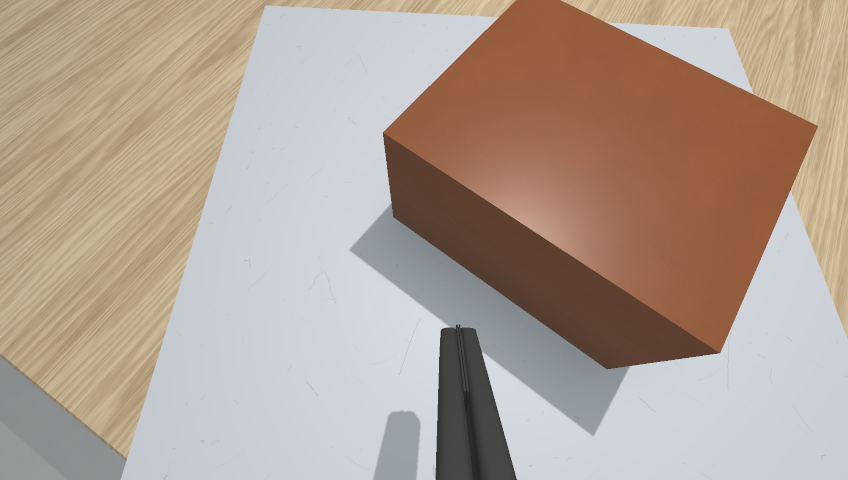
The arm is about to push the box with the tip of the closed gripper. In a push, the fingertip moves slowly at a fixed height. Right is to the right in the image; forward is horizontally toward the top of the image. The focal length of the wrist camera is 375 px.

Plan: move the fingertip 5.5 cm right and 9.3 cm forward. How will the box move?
It slides, and turns clockwise by about 10° (seen from above).

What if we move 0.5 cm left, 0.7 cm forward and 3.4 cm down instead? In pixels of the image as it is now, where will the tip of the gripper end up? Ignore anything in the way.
[437, 334]

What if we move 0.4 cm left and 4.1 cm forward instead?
[442, 230]
